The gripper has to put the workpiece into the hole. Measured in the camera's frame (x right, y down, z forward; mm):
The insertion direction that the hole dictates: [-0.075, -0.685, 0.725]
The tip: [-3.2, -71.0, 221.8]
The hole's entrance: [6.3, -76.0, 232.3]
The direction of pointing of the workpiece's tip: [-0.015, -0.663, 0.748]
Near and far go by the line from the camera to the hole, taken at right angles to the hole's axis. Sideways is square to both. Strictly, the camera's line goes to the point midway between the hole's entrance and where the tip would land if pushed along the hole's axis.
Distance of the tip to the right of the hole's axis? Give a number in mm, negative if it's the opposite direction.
-9.5

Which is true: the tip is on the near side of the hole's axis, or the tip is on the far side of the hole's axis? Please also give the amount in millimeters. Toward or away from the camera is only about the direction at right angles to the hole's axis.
5.3 mm to the near side

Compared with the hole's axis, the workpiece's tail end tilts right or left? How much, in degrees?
3° left

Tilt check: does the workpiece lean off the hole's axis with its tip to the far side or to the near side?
far side
